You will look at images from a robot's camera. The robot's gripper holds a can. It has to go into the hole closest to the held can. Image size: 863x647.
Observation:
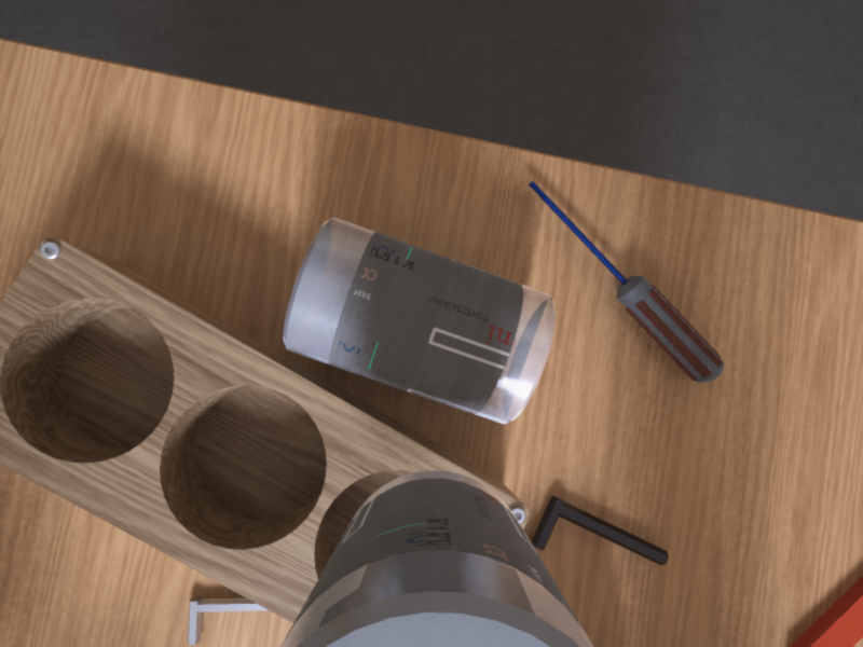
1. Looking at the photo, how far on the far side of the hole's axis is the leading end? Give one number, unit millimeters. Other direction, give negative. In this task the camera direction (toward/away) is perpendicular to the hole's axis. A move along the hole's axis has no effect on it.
-8.0
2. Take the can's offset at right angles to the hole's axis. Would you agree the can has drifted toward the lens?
Yes
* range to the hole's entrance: 23.1 cm
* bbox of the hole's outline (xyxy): [314, 470, 473, 633]
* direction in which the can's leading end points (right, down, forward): [0.00, 0.09, 1.00]
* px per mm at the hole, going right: 2.5
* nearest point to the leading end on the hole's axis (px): (398, 598)
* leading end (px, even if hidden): (434, 565)
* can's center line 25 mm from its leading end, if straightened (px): (443, 600)
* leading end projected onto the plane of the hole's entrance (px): (423, 524)
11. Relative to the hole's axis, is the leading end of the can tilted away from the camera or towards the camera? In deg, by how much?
3° away
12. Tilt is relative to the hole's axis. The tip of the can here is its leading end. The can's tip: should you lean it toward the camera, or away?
toward
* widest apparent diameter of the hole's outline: 165 px
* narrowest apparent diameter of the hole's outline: 157 px
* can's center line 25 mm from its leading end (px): (435, 597)
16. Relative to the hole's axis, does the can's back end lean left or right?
left
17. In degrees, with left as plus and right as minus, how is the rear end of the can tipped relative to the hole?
+5°
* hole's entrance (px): (395, 550)
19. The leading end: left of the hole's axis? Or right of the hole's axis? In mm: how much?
12.9 mm right
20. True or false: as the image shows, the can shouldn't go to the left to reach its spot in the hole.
False
